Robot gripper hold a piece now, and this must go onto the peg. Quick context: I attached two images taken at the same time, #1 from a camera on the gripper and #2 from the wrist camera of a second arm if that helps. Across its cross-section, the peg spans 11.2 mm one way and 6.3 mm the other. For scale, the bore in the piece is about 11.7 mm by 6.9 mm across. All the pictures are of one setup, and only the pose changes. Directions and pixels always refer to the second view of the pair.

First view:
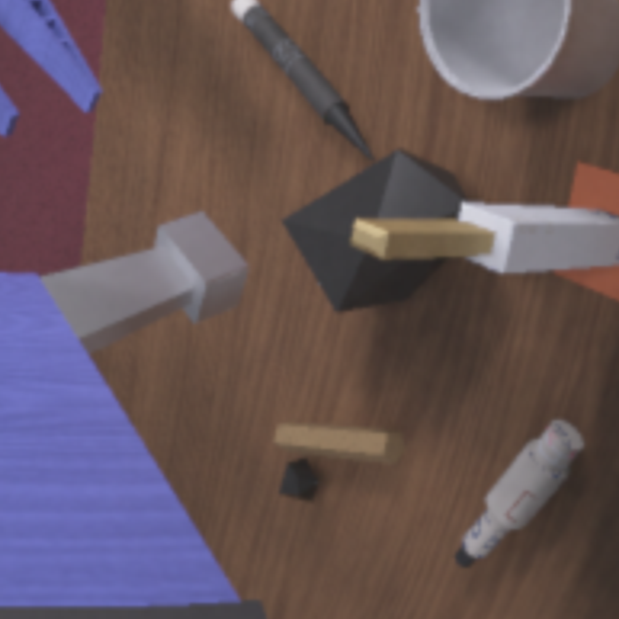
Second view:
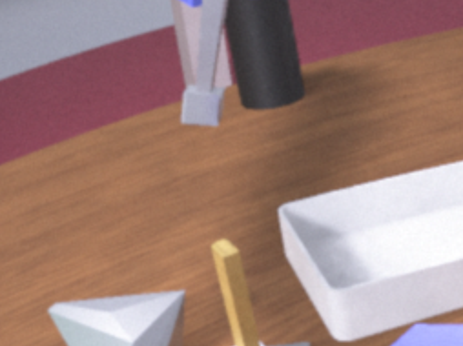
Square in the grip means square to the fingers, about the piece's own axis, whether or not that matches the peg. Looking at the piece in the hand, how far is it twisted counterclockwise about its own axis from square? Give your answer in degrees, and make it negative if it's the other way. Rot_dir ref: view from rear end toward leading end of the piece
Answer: -25
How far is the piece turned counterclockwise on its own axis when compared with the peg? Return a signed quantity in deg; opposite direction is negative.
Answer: -26
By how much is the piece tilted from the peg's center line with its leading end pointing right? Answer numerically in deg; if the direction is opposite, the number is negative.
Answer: -16
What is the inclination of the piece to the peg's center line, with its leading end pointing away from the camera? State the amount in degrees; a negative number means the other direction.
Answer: -6
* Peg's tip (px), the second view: [224, 244]

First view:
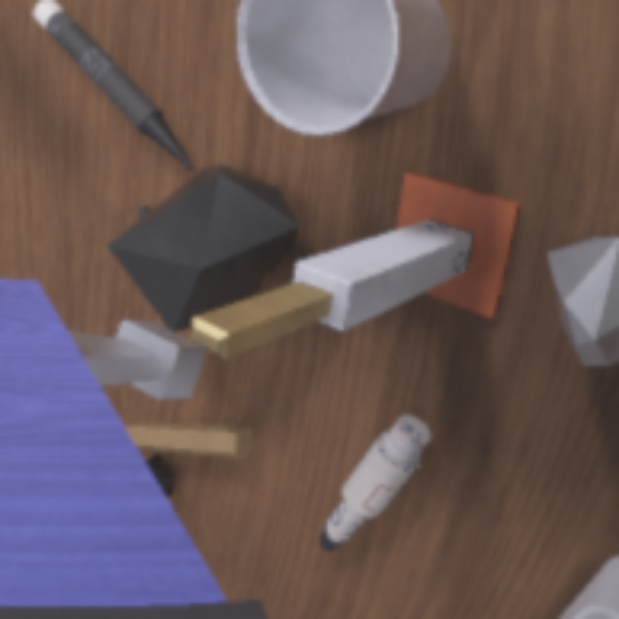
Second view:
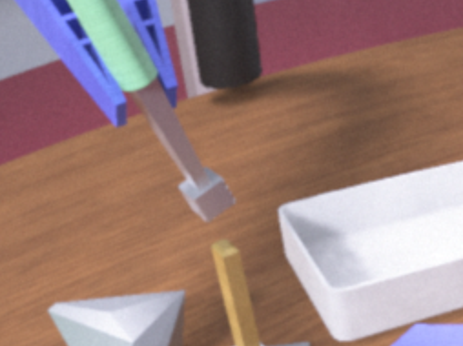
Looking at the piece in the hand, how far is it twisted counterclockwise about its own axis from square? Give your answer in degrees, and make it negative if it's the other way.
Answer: -1
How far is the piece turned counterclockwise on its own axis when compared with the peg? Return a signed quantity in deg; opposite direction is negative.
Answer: 1
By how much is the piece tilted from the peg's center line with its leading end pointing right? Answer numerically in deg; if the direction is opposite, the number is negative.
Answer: 17
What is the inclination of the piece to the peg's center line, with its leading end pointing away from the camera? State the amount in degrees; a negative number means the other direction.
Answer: 4
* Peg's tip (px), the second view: [224, 244]

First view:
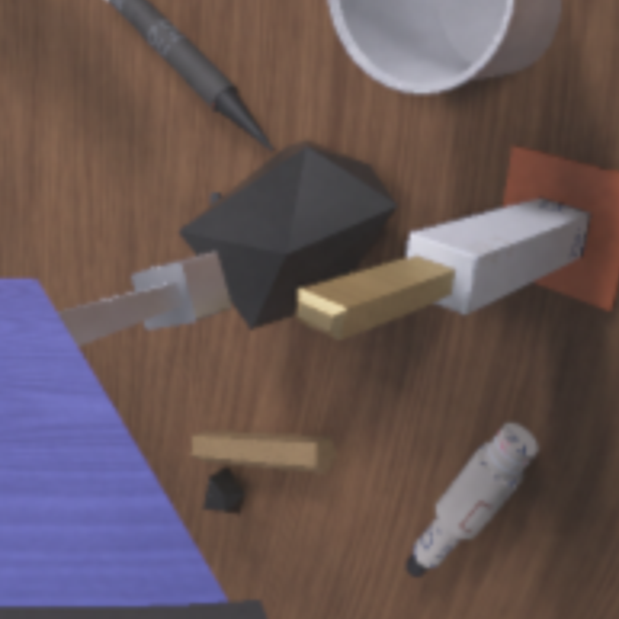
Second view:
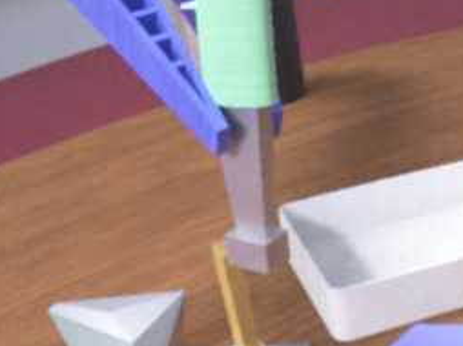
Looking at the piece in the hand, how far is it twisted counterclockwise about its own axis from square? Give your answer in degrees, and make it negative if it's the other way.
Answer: 27
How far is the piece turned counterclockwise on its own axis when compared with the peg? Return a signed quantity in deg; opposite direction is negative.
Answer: 27
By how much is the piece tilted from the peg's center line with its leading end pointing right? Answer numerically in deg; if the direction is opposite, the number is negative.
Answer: -4
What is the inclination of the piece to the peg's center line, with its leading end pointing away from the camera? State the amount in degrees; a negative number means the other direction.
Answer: -1
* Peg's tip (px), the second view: [224, 244]
